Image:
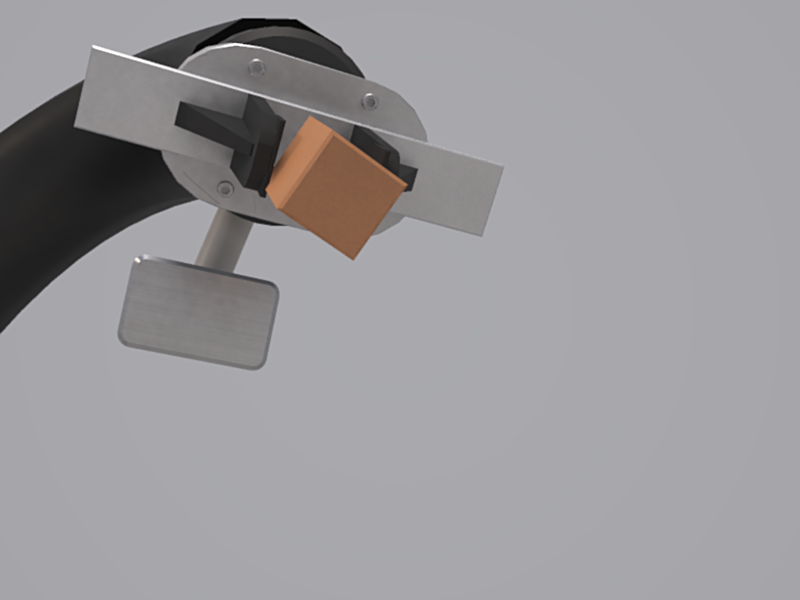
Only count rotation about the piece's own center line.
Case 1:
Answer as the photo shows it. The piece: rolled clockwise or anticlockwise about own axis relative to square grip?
clockwise

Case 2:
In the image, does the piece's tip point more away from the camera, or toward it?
toward

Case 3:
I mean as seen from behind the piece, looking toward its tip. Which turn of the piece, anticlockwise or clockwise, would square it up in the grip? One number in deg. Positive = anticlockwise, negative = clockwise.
-20
